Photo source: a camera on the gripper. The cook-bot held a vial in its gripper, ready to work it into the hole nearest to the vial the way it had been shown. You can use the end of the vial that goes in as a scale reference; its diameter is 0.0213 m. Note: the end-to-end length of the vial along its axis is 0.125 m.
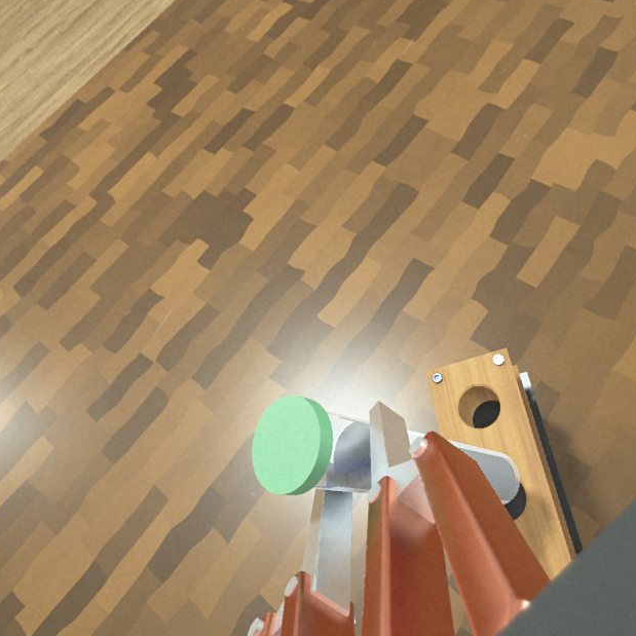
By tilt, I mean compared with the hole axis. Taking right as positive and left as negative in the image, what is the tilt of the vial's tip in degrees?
15°

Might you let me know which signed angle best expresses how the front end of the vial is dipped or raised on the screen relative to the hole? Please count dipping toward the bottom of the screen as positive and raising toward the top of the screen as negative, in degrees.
-2°

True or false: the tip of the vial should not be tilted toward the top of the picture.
True

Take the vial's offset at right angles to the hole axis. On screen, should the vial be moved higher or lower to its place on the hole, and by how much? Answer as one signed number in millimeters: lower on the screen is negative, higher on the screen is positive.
-3.9 mm

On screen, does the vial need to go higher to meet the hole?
No

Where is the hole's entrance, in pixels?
(502, 497)

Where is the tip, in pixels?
(497, 478)

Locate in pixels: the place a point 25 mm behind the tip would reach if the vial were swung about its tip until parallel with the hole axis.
(483, 470)

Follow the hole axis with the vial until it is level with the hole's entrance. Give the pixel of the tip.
(512, 487)
